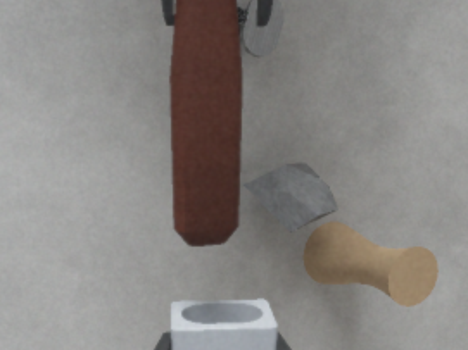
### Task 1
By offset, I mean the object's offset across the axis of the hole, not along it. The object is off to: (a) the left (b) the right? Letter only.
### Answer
a
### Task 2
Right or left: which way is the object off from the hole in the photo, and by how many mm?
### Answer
Left, 4 mm
